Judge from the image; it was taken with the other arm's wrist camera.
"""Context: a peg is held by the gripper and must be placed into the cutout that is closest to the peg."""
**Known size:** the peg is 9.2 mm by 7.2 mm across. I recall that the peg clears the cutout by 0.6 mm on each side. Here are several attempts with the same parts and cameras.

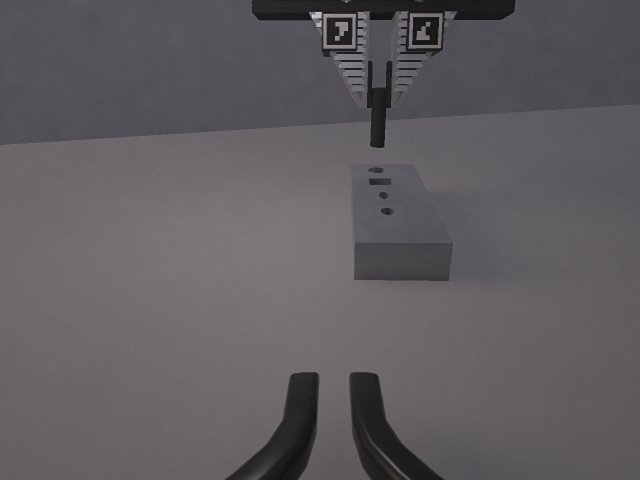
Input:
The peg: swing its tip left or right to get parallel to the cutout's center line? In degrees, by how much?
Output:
0°
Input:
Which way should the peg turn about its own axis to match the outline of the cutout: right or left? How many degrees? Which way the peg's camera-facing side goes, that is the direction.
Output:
0°
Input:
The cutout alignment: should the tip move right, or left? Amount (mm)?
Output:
0.0 mm
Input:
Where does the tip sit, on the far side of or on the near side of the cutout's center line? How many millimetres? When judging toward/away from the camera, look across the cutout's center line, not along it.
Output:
0.0 mm

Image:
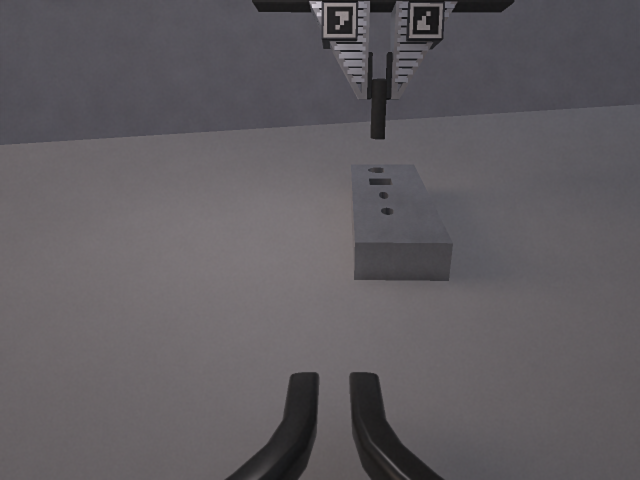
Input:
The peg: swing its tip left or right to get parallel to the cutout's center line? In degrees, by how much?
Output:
0°
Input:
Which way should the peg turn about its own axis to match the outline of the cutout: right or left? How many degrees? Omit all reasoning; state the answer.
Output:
0°
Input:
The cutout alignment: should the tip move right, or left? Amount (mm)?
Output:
0.0 mm
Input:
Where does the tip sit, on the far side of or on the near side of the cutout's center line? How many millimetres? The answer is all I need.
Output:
far side, 0.4 mm

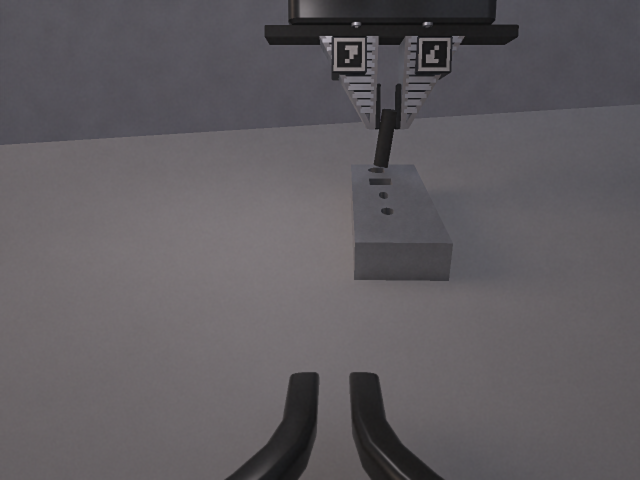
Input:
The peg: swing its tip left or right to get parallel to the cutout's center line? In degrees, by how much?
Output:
right, 7°
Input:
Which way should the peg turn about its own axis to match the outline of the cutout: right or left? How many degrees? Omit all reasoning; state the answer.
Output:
left, 1°
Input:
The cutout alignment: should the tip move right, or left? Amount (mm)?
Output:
left, 2.1 mm

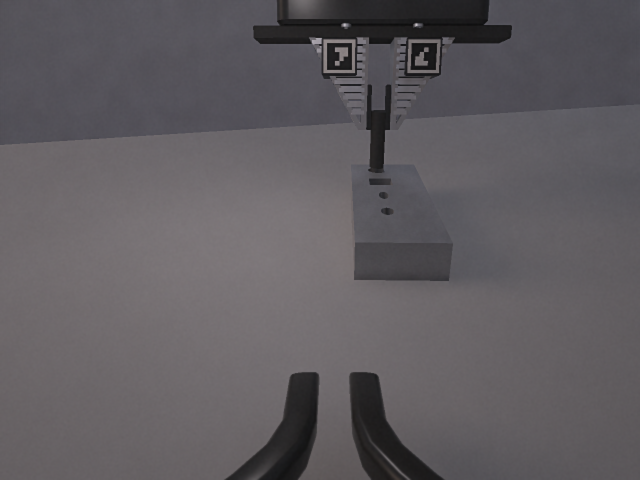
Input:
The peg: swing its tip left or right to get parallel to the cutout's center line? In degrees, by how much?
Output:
0°
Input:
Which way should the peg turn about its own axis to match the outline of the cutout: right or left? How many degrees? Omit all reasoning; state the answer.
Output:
0°
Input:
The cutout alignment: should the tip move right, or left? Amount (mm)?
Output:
0.0 mm
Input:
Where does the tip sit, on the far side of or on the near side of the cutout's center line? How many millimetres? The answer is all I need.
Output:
near side, 0.3 mm

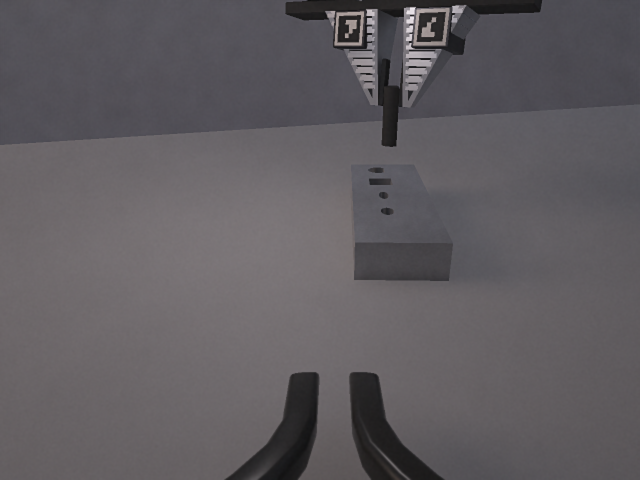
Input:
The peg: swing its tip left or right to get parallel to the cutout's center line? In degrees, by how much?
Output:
0°
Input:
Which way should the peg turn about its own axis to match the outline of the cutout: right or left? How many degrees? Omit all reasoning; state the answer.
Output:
left, 2°
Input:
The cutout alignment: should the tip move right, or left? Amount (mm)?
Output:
left, 6.0 mm
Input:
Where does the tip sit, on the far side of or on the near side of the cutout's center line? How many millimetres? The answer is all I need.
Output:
near side, 2.6 mm
